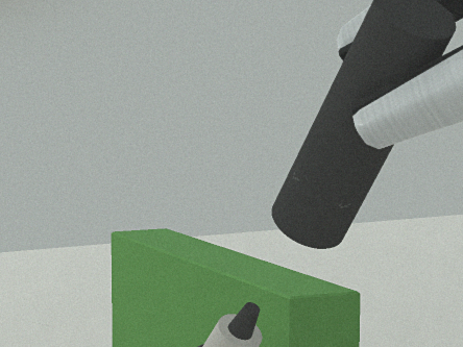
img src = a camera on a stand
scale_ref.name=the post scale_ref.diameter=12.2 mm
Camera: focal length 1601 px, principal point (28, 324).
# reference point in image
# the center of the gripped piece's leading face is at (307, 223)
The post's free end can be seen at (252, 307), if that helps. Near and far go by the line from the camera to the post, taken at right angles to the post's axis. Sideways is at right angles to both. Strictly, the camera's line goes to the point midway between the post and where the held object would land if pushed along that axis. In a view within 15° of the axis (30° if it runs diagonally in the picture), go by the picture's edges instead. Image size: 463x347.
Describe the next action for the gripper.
Tilt the gripped piece's rear end 2.3° to the far side, pivoting on its leading end. Move the gripped piece 1.7 mm left. Then push it straight on.
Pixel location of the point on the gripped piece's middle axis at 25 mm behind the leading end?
(352, 135)
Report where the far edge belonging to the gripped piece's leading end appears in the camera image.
(317, 203)
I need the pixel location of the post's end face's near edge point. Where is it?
(250, 311)
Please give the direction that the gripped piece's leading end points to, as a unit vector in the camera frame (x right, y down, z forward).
[-0.26, 0.69, 0.67]
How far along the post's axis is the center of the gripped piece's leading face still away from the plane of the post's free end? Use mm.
27.5 mm
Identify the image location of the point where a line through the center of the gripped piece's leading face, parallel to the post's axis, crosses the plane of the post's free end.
(258, 312)
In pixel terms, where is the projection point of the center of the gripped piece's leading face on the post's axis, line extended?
(301, 218)
